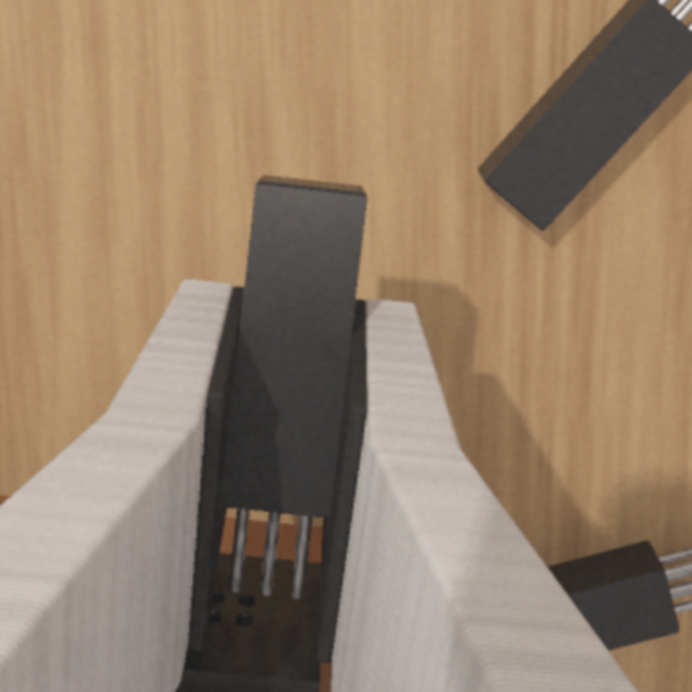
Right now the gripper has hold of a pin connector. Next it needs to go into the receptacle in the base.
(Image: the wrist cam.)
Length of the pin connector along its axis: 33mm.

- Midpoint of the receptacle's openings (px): (214, 607)
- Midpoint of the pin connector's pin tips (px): (266, 584)
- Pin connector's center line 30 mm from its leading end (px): (308, 221)
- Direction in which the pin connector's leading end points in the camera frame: [-0.12, 0.99, 0.07]
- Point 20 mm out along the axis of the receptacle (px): (237, 380)
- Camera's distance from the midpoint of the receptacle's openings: 9.0 cm
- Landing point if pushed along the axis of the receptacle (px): (263, 613)
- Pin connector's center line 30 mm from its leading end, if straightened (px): (305, 230)

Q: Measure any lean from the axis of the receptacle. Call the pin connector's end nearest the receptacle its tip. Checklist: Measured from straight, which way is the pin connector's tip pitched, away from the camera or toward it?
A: The tip is pitched 7.6° toward the camera.

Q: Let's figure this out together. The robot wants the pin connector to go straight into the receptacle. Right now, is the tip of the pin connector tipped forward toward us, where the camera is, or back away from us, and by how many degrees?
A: Forward toward us, 7.6 degrees.

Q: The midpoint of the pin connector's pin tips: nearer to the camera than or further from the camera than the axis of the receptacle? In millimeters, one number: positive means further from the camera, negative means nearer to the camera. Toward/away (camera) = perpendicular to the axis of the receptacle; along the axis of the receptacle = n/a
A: -0.3

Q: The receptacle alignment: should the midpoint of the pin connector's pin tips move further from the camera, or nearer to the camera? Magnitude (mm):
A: Further, 0.3 mm
